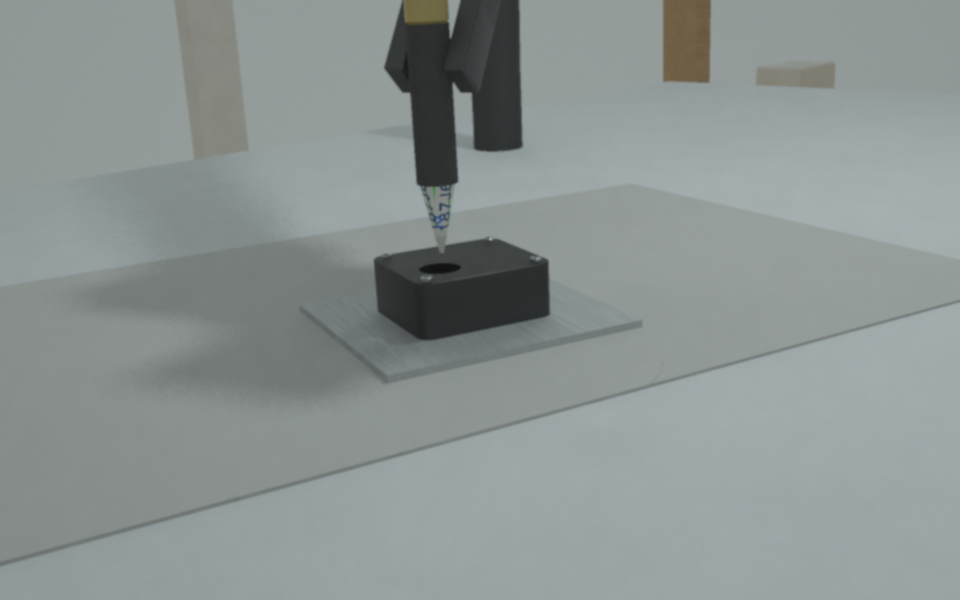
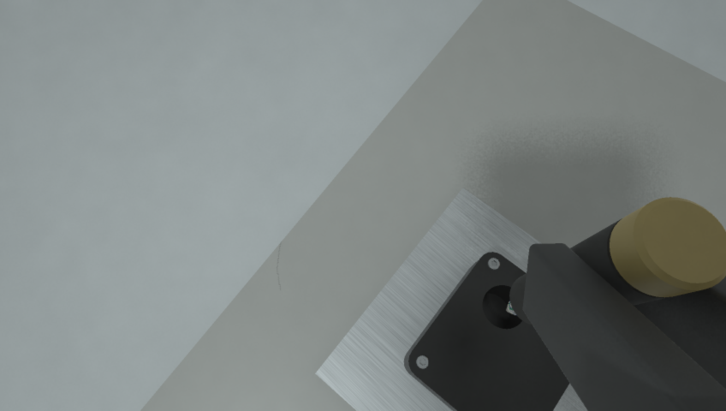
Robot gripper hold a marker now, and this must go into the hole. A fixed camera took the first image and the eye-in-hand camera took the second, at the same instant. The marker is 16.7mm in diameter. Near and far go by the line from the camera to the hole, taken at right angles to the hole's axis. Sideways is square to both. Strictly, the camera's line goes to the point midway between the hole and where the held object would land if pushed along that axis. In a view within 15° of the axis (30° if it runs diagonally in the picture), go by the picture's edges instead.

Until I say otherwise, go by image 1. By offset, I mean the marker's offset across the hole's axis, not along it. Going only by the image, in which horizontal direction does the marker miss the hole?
Rightward
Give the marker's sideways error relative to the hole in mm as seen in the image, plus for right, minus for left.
+1.1 mm
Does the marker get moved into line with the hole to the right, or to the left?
left
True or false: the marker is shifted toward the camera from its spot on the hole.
False
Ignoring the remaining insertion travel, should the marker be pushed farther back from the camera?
No.
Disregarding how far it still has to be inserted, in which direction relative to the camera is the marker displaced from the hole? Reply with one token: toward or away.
away
